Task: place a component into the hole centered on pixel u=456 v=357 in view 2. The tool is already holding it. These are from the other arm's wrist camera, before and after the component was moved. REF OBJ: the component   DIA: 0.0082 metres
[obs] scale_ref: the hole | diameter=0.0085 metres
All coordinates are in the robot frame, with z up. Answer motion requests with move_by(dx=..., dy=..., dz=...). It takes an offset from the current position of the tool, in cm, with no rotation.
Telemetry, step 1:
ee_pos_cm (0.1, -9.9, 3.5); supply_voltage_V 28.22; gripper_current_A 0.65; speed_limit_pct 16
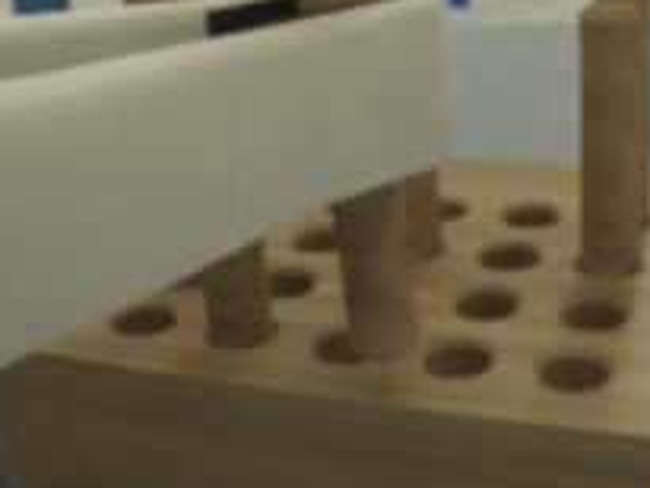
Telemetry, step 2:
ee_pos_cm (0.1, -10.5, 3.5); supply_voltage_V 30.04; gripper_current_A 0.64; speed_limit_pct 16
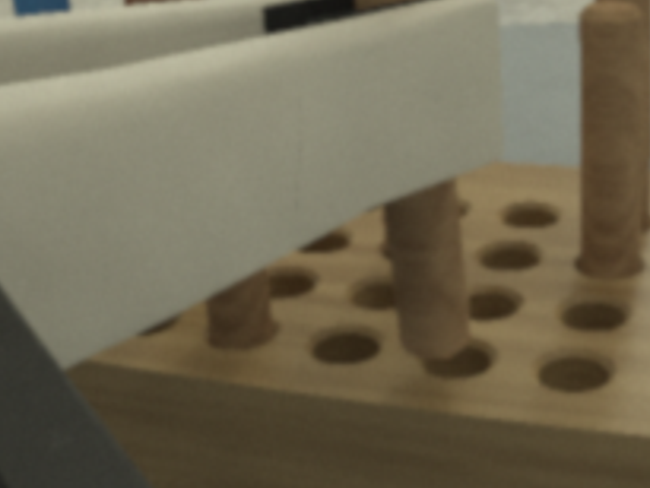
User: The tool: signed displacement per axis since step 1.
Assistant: (0.0, -0.6, 0.0)

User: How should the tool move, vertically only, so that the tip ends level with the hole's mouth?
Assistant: move_by(dx=0.0, dy=0.0, dz=-0.3)

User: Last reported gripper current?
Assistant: 0.64 A
